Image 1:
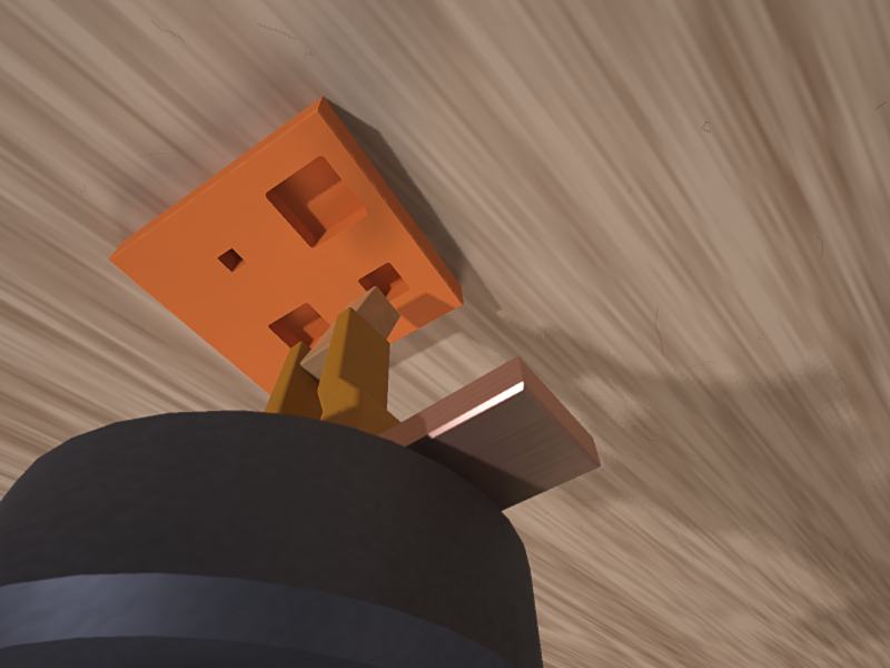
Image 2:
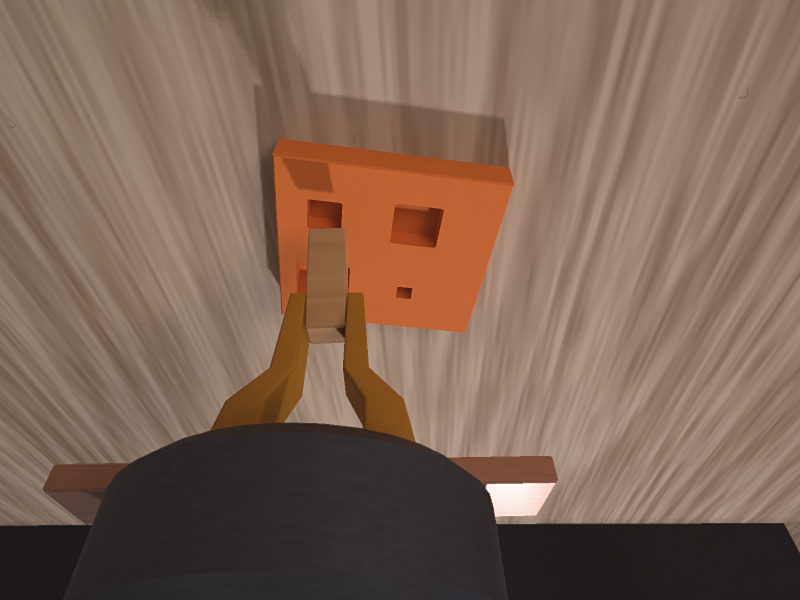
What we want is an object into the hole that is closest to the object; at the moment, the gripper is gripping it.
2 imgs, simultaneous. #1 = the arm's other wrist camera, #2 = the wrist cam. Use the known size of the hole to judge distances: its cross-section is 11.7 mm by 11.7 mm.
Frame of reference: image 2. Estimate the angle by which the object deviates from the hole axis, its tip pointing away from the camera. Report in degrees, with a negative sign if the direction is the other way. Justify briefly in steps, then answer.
Tip at (328, 238)
30 mm back along its center line: (327, 322)
If it were straight, that would be at (315, 303)
The difference has a component of 19.3 px away from the camera
At about 2.46 px/mm, that's 19.3 / 2.46 = 7.8 mm
Its back end leans asin(7.8 / 30) = 15° that way, so its tip points toward the camera
Final answer: -15
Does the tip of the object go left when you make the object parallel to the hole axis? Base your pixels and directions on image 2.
no
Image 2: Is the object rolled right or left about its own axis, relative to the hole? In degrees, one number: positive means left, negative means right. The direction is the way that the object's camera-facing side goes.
6
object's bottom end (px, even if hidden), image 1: (374, 310)
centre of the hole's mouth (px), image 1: (384, 284)
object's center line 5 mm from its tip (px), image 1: (369, 317)
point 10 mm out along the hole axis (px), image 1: (383, 303)
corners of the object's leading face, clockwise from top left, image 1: (350, 305), (376, 287), (399, 315), (372, 332)
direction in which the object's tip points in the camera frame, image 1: [0.18, -0.45, 0.87]
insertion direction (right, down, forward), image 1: [-0.07, -0.61, 0.79]
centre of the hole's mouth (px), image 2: (324, 216)
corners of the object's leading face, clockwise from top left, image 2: (310, 228), (343, 227), (345, 247), (314, 248)
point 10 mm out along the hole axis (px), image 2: (320, 233)
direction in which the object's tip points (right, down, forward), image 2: [-0.06, -0.87, 0.49]
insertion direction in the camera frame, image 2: [0.02, -0.69, 0.72]
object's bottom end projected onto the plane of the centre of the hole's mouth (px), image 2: (332, 217)
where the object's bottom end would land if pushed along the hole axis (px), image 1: (376, 288)
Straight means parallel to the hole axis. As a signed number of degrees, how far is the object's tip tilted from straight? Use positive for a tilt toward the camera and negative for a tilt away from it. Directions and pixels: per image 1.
-9°
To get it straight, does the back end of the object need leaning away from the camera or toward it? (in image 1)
Away from the camera
